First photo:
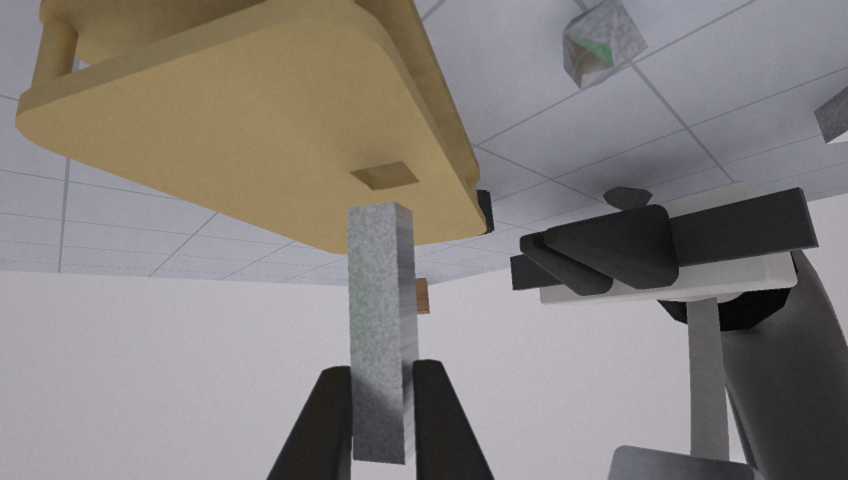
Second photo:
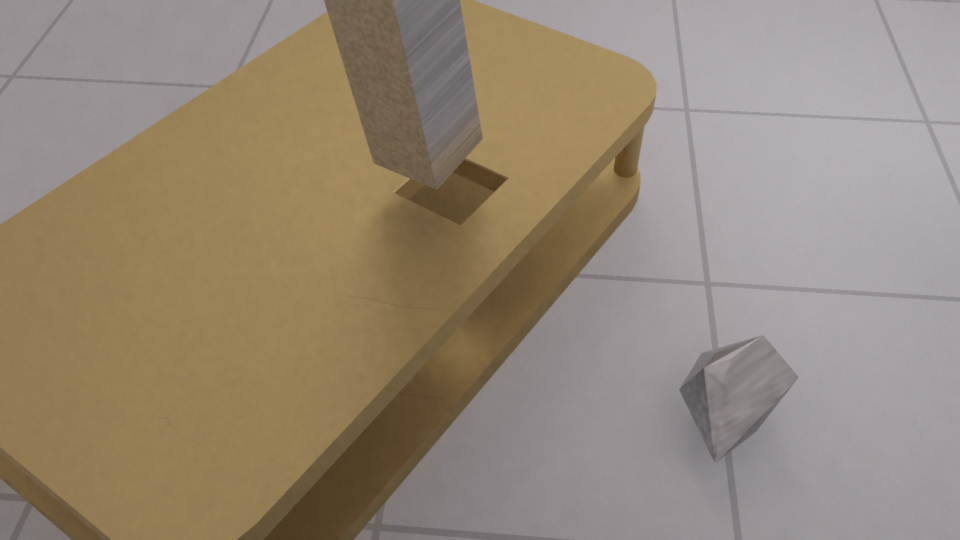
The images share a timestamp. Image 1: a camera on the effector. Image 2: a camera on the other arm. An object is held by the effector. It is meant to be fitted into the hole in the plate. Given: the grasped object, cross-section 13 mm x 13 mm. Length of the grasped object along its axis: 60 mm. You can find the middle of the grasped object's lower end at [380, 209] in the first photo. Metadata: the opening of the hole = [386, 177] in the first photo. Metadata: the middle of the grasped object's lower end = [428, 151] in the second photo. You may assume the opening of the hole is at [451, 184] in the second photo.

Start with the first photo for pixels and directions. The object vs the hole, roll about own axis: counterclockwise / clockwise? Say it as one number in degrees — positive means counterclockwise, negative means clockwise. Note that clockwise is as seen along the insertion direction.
1

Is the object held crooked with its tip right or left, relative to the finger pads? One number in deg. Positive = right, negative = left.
1

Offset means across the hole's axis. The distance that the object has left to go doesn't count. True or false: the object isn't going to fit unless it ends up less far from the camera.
True

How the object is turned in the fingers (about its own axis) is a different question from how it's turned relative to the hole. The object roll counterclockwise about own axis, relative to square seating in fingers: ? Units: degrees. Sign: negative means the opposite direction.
18

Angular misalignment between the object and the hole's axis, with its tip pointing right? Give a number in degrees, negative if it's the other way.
1

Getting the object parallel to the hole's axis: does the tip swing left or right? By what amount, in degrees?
1° left

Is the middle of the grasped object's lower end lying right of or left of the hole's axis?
Left

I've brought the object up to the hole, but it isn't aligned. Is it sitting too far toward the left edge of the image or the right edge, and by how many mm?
The left edge, 2 mm

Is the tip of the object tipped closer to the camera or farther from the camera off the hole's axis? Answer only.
Closer

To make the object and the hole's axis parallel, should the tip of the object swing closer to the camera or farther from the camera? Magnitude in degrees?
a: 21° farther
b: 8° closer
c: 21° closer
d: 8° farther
d
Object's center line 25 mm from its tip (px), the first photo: [384, 305]
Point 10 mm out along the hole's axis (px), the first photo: [388, 213]
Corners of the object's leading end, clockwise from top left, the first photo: [346, 207], [394, 201], [412, 210], [369, 215]
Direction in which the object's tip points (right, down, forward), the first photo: [-0.05, -0.99, 0.12]
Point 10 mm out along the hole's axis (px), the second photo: [449, 138]
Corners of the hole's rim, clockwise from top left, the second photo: [394, 191], [442, 148], [507, 178], [460, 224]
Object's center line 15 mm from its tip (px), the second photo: [411, 78]
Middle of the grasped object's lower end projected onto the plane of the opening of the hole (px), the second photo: [430, 185]
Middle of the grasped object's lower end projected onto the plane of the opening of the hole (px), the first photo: [379, 182]
